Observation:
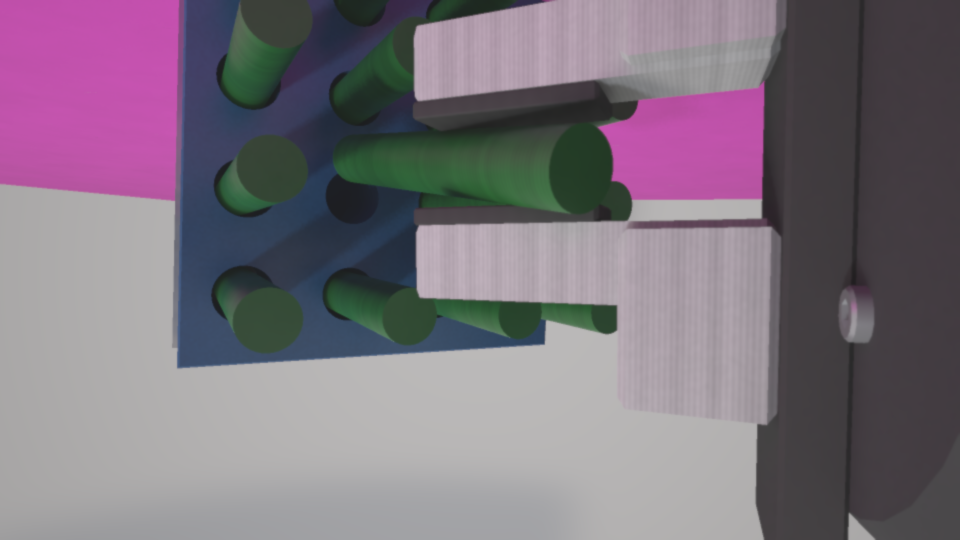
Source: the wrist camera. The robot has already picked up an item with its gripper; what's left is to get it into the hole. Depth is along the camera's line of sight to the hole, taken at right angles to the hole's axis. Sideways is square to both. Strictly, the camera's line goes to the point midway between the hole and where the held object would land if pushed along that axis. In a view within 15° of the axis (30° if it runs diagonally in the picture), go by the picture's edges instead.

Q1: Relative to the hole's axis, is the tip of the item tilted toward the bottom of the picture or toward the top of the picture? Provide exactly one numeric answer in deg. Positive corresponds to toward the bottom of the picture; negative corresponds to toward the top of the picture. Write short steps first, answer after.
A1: Tip at [355, 158]
50 mm back along its center line: [500, 165]
If it were straight, that would be at [469, 108]
The difference has a component of 63.2 px toward the bottom of the picture
At about 8.09 px/mm, that's 63.2 / 8.09 = 7.8 mm
Its rear end leans asin(7.8 / 50) = 9° that way, so its tip points toward the top of the picture
=> -9
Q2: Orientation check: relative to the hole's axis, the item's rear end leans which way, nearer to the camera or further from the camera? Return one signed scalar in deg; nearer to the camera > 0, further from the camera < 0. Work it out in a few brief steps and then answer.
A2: If it were straight, the item would be seen about 18° from end-on
It's seen about 21° from end-on
Its rear end leans 21 - 18 = 3° further from the camera, so its tip points nearer to the camera
=> -3
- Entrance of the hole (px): [352, 197]
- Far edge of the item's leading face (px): [376, 152]
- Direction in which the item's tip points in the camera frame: [-0.57, -0.19, 0.80]
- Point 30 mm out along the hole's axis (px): [400, 186]
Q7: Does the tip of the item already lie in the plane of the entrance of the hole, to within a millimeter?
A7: No
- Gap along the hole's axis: 9.9 mm
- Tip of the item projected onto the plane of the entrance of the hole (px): [343, 164]
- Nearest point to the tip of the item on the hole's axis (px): [366, 194]
